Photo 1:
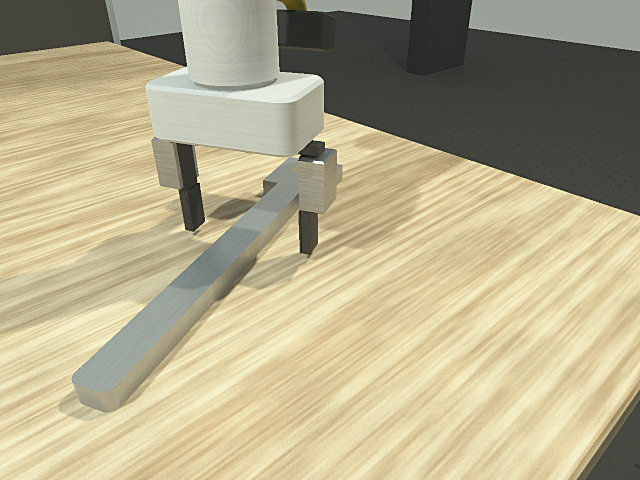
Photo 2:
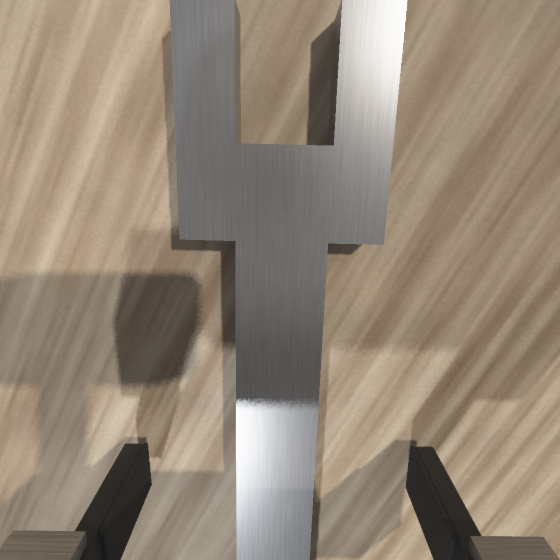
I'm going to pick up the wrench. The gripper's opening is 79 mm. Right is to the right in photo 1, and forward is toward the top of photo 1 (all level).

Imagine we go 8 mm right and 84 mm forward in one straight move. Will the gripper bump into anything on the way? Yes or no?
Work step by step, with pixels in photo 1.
Path of the gripper's tip: [250, 236] to [272, 183]
Height above the table: 6 mm to 6 mm
After 65 mm, a finger hits the wrench at [320, 197].
Answer: Yes
